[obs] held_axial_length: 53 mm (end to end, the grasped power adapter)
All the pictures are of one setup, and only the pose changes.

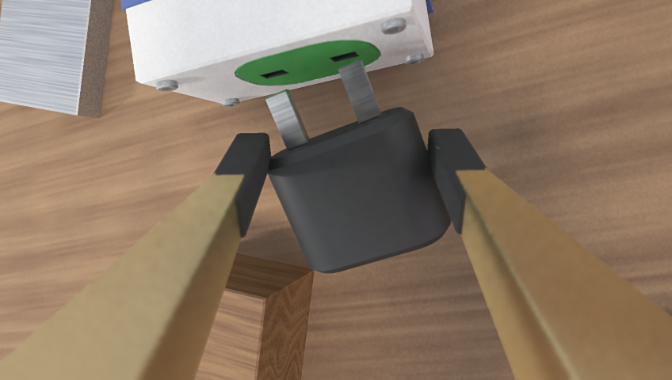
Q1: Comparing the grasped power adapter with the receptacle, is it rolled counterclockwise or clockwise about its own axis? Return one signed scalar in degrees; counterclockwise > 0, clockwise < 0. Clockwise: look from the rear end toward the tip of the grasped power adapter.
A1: -5

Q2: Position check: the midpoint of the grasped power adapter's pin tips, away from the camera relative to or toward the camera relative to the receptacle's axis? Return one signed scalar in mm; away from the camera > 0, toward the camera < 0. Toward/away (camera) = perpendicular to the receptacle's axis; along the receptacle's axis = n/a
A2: -7.6

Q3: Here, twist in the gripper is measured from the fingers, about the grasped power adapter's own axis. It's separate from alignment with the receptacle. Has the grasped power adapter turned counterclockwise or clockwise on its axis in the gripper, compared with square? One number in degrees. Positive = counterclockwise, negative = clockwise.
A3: 9

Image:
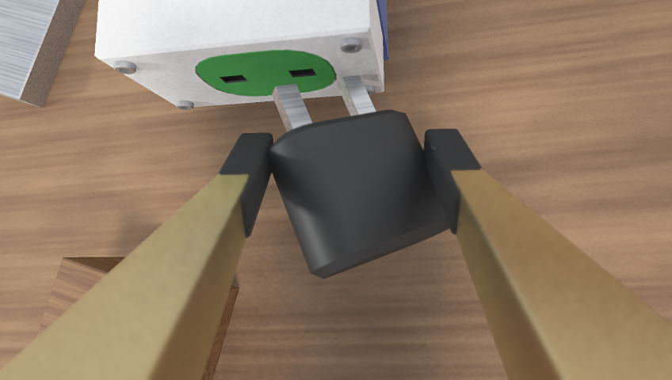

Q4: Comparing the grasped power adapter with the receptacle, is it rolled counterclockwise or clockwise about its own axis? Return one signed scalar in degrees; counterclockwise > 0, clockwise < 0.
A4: -37

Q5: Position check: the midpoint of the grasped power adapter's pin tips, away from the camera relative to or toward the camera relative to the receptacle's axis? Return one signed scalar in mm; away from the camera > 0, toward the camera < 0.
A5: -6.4

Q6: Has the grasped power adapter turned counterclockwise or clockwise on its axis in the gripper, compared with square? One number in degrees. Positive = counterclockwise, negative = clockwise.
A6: -27

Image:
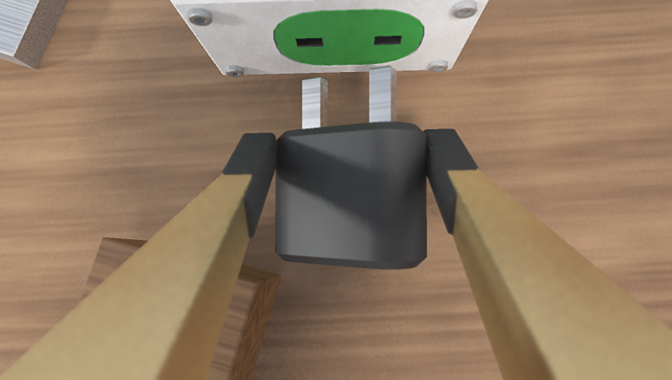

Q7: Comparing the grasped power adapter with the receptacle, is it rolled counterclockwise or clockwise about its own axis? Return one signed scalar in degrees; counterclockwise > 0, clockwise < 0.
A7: 28

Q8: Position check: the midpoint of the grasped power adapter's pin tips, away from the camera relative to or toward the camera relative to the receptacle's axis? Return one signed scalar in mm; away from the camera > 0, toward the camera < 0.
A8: 2.6

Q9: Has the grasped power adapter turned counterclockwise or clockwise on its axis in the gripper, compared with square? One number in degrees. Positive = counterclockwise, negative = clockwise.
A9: 28

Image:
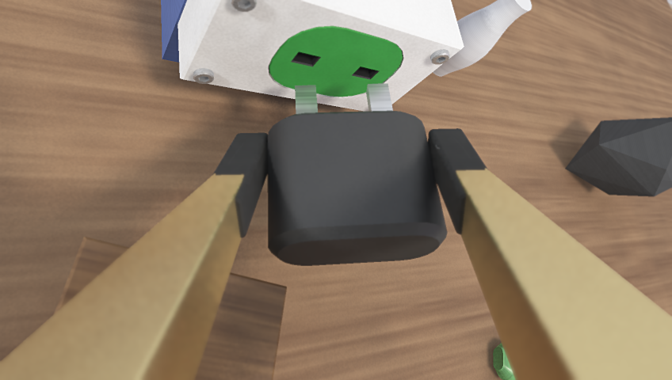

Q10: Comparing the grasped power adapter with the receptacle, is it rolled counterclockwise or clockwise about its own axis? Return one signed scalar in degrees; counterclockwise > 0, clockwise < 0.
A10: 27

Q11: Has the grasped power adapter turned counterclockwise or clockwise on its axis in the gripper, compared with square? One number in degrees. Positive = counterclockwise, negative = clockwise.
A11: -5

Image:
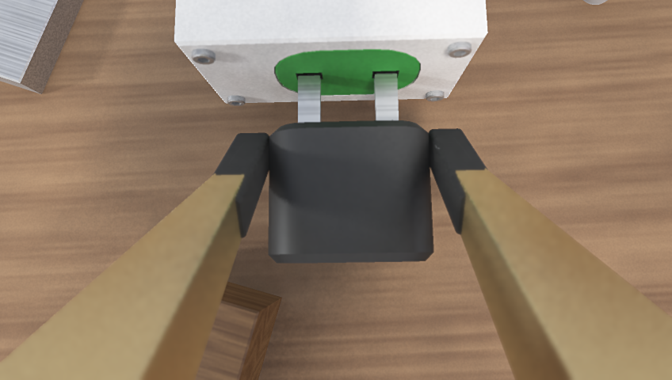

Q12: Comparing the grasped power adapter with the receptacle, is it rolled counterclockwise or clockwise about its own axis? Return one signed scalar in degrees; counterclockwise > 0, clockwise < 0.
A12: 0

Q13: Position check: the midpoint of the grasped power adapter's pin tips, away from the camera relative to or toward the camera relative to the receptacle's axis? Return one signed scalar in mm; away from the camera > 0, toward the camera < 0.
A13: 0.0

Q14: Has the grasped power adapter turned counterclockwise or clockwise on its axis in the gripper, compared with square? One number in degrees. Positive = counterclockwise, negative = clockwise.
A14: 0

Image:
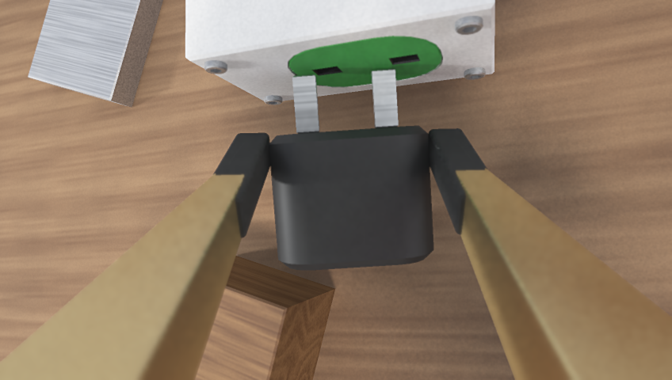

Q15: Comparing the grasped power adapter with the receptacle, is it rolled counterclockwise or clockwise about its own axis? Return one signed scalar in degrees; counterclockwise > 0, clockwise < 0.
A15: -17

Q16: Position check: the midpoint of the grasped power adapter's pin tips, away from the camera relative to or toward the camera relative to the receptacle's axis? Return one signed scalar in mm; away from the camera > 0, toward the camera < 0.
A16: 1.4

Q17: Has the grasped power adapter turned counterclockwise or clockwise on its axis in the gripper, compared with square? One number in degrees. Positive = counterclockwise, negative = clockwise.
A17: 0

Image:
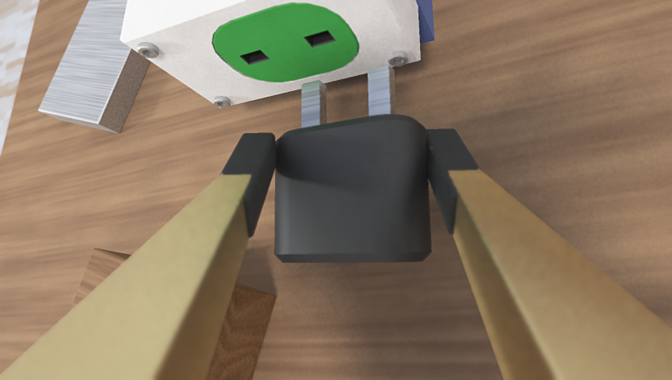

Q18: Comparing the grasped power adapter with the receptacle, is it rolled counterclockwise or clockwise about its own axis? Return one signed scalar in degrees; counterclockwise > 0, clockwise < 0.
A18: 4

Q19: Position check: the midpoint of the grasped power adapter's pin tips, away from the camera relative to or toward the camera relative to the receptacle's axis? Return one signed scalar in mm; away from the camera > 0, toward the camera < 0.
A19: 1.3

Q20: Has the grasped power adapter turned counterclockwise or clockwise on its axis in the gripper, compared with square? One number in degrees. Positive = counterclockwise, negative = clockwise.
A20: 27

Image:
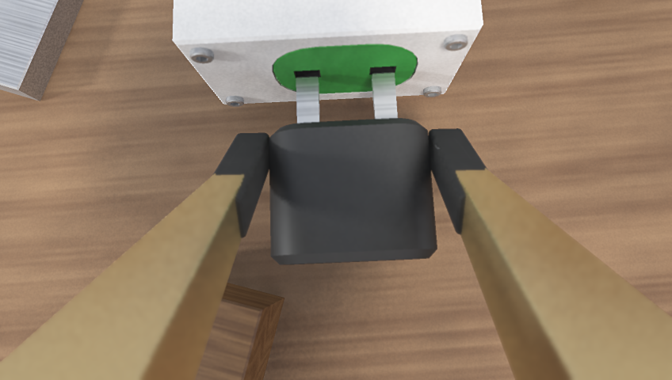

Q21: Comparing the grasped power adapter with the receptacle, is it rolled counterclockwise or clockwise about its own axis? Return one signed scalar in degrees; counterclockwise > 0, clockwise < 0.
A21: 0

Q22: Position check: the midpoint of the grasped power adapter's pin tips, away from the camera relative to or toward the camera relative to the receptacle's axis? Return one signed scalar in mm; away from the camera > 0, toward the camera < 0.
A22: 0.0

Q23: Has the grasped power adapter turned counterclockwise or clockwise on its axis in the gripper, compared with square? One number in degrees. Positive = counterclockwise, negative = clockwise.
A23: 0
